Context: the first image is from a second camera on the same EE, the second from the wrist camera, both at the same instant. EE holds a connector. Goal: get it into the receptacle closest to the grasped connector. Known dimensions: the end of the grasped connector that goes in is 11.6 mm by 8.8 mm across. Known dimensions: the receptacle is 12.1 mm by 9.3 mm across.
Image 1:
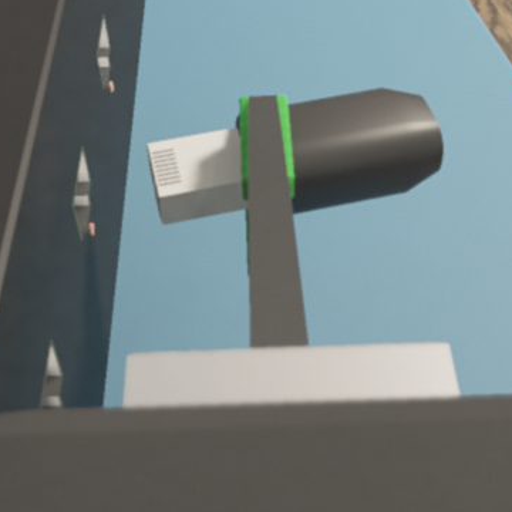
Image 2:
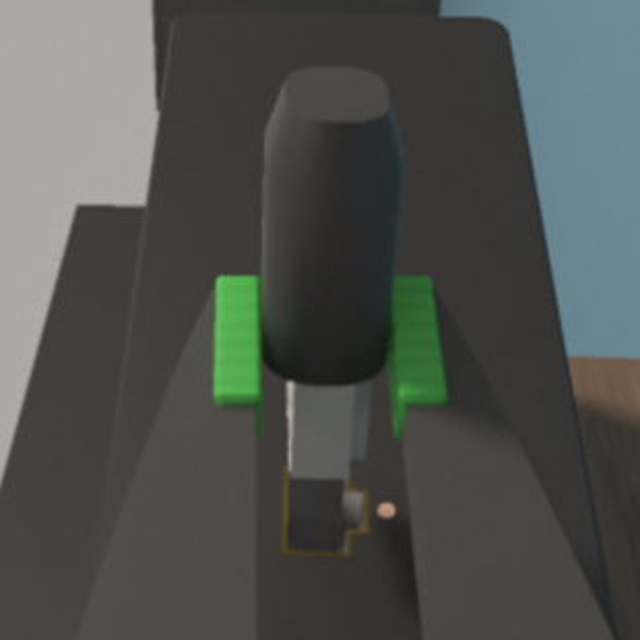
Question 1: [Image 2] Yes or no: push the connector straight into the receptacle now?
No. Swing the connector's back end 12 degrees nearer to the camera, pivoting on its tip. Roll it 2 degrees clockwise, as seen from its back end. Move the connector 0.7 mm nearer to the camera. Then slide it straight in.
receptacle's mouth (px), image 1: (81, 192)
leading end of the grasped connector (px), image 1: (154, 184)
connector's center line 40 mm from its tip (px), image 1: (397, 138)
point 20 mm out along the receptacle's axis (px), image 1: (208, 187)
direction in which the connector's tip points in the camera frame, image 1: [-0.98, 0.18, -0.11]
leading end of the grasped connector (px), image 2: (316, 446)
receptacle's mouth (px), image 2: (316, 509)
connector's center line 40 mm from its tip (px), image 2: (334, 139)
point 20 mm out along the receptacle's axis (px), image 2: (323, 404)
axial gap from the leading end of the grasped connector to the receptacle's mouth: 11.5 mm
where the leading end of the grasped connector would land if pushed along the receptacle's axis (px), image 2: (313, 505)
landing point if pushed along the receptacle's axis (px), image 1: (81, 187)

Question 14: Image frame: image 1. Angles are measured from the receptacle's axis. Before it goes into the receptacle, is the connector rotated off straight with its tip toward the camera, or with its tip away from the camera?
It's rotated with its tip toward the camera.
